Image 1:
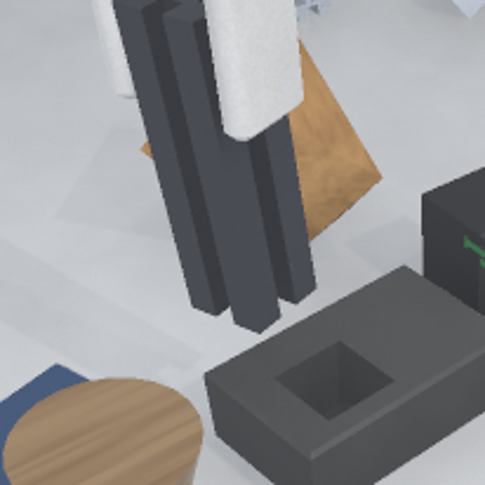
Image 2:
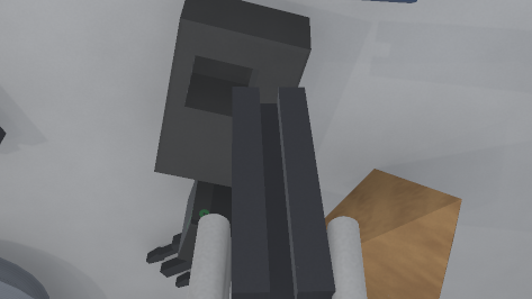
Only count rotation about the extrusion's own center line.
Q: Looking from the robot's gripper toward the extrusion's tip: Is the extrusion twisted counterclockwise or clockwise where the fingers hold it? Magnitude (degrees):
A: clockwise, 2°
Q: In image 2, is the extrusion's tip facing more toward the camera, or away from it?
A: away
